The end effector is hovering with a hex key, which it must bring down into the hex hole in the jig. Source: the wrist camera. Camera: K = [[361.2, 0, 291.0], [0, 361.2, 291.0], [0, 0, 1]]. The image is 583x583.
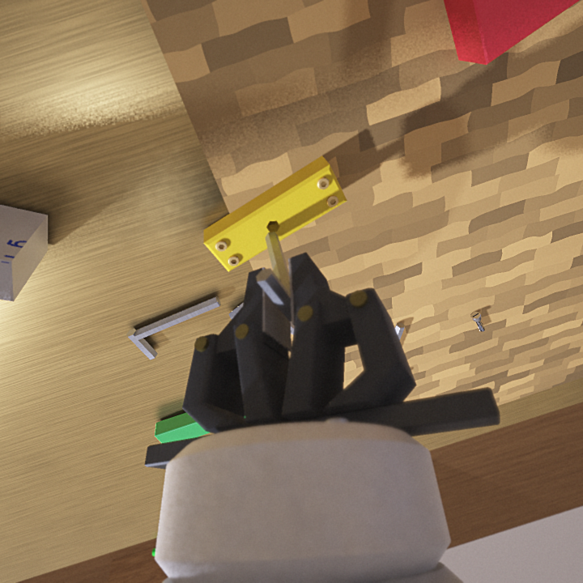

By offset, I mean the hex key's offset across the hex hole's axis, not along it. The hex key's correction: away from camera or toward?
Toward the camera.

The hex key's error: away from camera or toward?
Away from the camera.

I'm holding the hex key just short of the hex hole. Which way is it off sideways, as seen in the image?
Left.

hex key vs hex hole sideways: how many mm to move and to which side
1.9 mm, right
